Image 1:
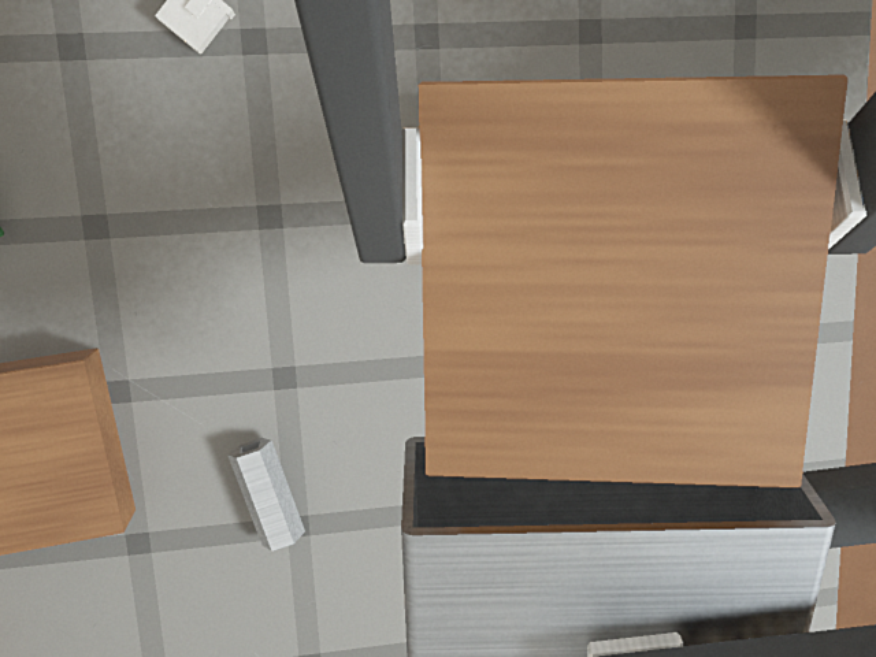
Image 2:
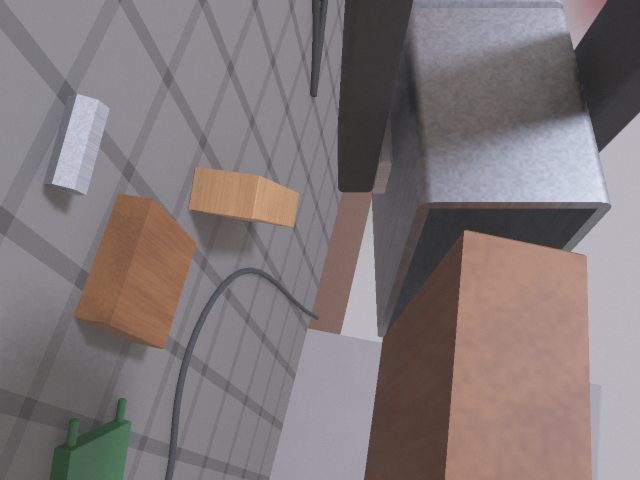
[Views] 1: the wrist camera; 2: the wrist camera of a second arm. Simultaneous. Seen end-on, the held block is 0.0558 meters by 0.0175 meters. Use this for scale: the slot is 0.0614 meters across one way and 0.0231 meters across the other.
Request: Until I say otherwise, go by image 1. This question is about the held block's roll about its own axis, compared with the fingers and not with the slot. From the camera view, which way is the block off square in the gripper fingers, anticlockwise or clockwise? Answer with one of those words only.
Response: clockwise
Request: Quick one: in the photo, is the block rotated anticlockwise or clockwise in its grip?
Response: It's rotated clockwise in its grip.
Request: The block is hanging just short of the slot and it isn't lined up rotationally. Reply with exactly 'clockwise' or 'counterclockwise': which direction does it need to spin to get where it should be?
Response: counterclockwise
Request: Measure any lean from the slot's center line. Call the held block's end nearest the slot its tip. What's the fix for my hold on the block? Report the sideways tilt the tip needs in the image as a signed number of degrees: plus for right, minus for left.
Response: -2°
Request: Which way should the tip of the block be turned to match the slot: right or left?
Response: Left
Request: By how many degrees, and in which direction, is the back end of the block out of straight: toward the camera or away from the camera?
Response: 10°, away from the camera
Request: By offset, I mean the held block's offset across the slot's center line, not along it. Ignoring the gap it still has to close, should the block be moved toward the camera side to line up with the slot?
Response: Yes
